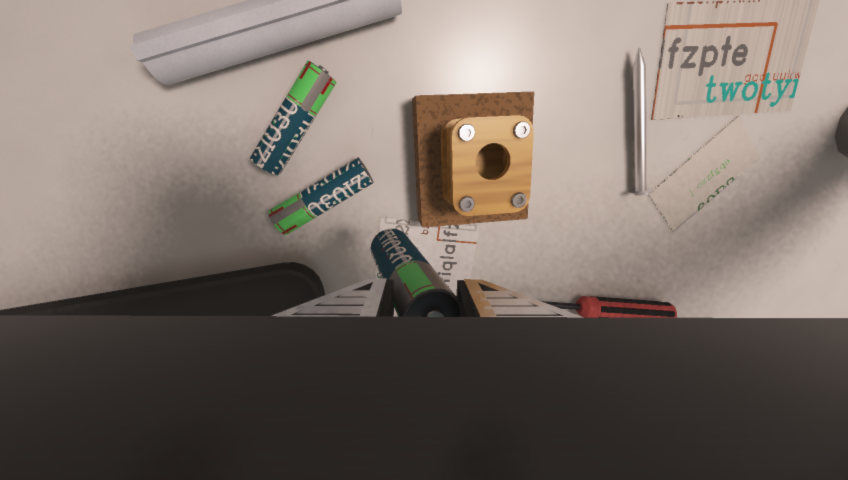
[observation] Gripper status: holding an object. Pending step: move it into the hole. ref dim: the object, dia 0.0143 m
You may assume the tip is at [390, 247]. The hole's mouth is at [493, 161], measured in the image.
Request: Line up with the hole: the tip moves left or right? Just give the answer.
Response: right
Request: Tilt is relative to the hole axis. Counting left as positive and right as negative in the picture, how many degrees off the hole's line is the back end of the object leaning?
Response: -8°
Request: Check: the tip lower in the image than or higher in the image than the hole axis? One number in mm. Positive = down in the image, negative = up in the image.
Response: 27.7
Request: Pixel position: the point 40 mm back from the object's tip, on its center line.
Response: [421, 297]
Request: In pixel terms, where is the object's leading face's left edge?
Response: [370, 249]
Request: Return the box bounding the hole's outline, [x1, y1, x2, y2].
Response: [475, 142, 510, 180]
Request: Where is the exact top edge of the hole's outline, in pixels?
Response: [494, 142]
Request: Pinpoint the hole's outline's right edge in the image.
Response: [510, 161]
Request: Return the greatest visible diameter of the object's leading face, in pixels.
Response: 40 px
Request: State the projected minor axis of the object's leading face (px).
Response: 37 px
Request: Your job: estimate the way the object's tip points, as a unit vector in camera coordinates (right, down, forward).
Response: [-0.28, -0.30, 0.91]
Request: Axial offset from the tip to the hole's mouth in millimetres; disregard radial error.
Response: 19.3 mm
